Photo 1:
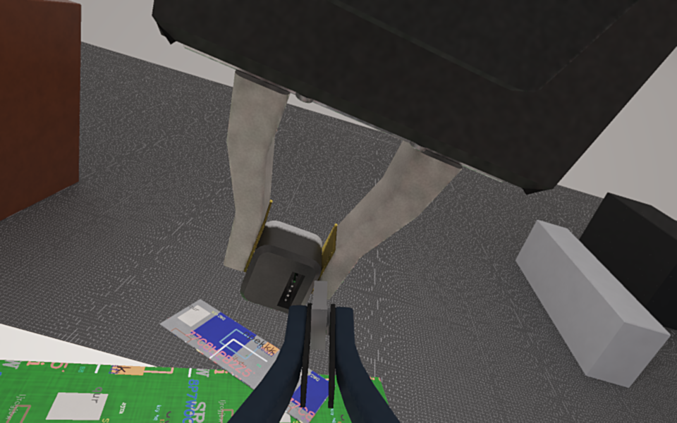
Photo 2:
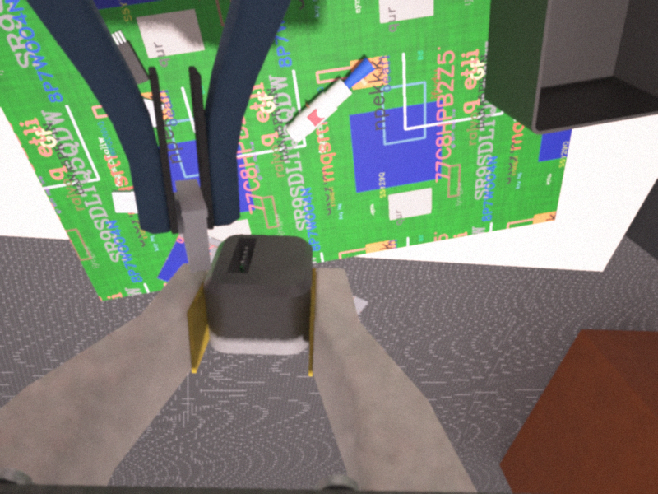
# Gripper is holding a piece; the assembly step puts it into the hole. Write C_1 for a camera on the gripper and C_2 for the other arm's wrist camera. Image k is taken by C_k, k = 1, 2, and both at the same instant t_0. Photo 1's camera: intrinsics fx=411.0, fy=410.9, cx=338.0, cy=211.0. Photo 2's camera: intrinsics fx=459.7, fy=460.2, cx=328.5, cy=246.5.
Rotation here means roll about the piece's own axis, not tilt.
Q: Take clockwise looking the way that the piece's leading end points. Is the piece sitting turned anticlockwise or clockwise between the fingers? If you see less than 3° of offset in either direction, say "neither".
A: neither
